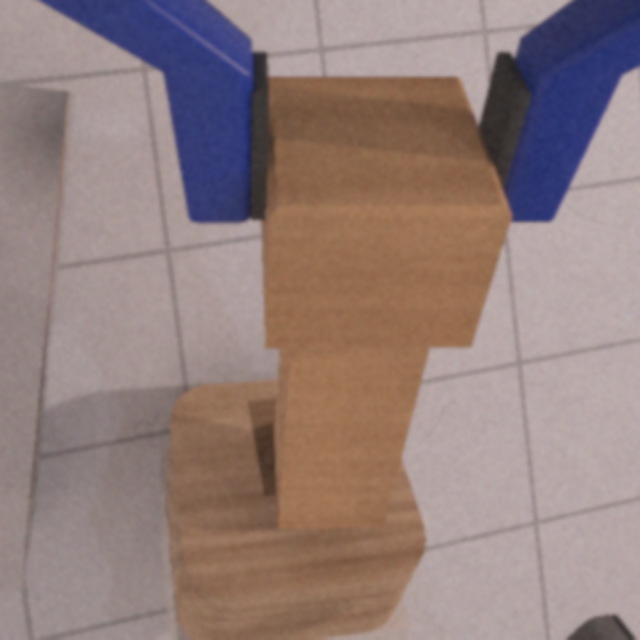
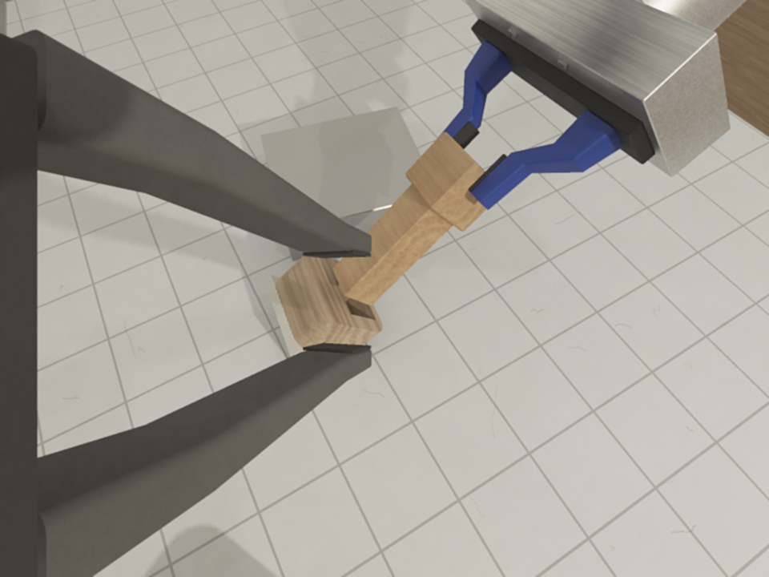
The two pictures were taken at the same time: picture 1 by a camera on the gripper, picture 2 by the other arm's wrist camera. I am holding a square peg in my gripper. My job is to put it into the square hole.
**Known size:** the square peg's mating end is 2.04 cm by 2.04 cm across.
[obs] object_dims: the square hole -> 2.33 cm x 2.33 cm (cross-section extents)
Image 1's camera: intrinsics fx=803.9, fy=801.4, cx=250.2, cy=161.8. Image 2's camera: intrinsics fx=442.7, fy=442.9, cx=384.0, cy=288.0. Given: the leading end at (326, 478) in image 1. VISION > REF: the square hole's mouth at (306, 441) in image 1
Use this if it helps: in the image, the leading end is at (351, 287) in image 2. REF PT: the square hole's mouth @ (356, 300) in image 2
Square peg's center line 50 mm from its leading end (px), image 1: (348, 324)
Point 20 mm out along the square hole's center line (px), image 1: (321, 387)
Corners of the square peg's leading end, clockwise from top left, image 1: (274, 432), (370, 432), (383, 527), (278, 528)
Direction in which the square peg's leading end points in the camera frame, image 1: [-0.01, 0.76, 0.65]
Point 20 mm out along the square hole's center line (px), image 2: (381, 279)
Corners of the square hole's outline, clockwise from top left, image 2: (335, 280), (361, 288), (376, 320), (350, 314)
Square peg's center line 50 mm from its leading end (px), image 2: (416, 221)
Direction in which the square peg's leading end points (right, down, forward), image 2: [-0.67, 0.66, 0.34]
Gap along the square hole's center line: 0.0083 m
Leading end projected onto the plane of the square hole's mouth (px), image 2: (341, 296)
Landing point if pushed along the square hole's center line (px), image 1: (320, 498)
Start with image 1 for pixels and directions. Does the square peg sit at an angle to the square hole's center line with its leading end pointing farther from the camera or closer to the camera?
Farther
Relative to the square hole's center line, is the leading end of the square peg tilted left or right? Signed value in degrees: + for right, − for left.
5
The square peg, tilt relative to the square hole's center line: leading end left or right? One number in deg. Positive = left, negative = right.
-5
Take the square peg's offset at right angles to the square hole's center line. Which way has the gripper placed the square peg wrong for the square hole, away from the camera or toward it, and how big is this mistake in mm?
Toward the camera, 11.9 mm.
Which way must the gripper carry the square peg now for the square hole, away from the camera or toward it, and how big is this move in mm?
Away from the camera, 11.9 mm.
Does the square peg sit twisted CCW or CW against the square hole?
It sits twisted 8° CW.
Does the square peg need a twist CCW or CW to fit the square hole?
It needs an 8° twist CCW.
